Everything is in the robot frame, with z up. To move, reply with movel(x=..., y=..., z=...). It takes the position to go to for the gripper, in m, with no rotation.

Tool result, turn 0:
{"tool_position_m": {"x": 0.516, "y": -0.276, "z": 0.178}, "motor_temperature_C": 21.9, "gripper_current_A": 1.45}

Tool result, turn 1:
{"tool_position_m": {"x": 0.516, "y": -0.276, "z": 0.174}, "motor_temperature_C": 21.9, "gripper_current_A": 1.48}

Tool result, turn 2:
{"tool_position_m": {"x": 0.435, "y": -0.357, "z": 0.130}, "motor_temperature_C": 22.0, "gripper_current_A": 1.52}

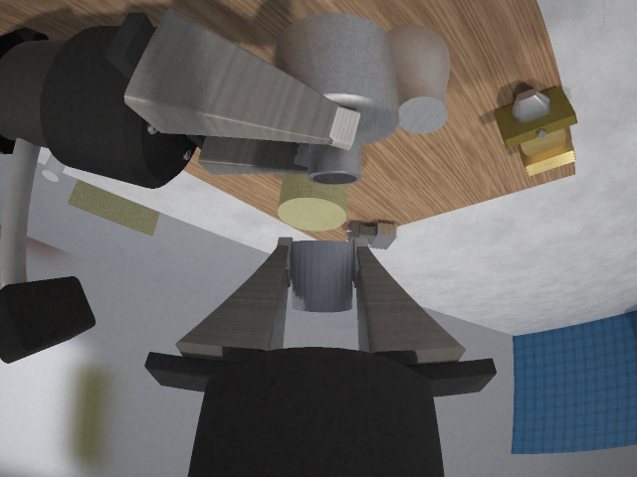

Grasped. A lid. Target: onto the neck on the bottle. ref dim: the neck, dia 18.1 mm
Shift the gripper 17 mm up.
movel(x=0.435, y=-0.357, z=0.147)
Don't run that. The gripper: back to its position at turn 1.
movel(x=0.516, y=-0.276, z=0.174)
